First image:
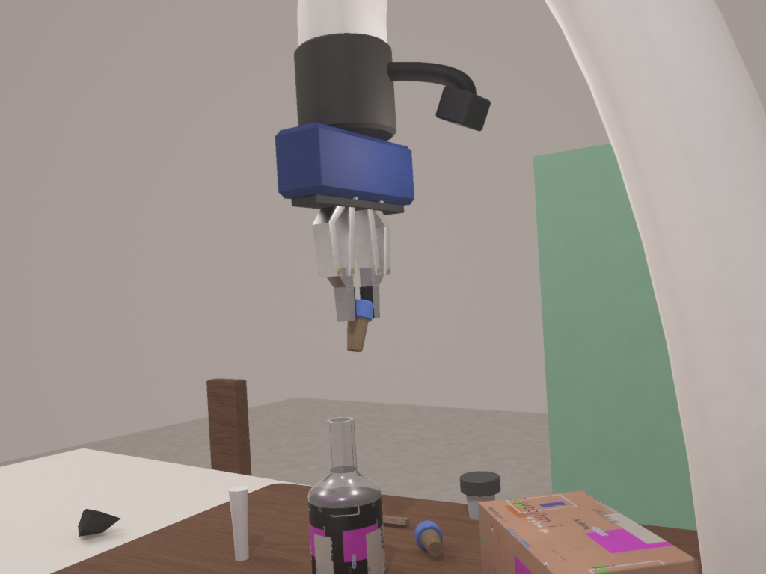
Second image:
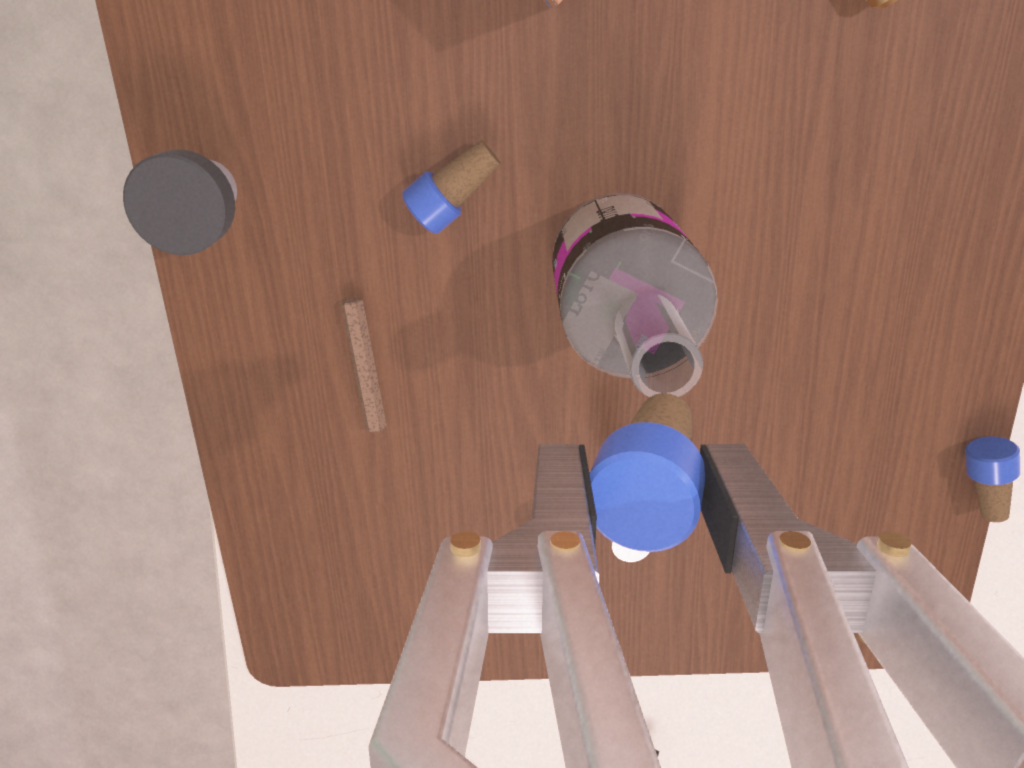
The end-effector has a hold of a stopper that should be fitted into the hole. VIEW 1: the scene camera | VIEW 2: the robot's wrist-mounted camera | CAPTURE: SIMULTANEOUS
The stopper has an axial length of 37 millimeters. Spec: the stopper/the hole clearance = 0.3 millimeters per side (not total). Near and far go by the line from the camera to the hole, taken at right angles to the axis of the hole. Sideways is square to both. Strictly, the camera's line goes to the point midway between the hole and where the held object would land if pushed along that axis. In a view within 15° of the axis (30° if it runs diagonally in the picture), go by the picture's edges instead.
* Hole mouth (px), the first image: x=340, y=419
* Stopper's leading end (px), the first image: x=354, y=350
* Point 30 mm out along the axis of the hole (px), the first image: x=338, y=379
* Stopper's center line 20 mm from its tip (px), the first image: x=357, y=324
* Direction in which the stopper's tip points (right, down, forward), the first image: [-0.10, 0.96, -0.25]
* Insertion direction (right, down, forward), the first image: [0.06, 1.00, 0.00]
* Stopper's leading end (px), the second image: x=665, y=416
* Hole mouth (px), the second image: x=666, y=367
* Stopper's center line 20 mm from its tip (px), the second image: x=653, y=459
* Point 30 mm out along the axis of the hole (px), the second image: x=687, y=414
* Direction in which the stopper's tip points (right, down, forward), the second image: [0.29, -0.40, 0.87]
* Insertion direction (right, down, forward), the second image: [0.00, -0.41, 0.91]
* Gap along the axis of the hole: 5.04 cm
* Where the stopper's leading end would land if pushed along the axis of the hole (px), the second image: x=633, y=336
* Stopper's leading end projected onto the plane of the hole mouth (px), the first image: x=358, y=417
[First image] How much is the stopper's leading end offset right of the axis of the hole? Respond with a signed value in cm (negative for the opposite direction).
1.35
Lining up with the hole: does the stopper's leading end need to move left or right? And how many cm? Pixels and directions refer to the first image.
1.35 cm left
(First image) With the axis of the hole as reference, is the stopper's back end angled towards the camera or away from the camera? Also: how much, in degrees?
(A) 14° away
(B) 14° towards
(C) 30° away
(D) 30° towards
A
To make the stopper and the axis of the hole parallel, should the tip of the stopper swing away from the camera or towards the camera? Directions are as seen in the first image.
Away
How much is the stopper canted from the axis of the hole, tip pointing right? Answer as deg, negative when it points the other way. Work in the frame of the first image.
-10
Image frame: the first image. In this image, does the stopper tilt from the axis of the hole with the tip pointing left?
Yes
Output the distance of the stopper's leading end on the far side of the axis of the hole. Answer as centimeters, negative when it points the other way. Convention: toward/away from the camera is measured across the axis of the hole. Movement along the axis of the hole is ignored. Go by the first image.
0.24
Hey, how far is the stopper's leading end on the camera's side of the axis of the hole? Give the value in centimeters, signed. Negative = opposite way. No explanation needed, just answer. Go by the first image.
-0.24
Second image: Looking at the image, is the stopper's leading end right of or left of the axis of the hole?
Left
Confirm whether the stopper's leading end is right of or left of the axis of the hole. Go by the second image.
Left
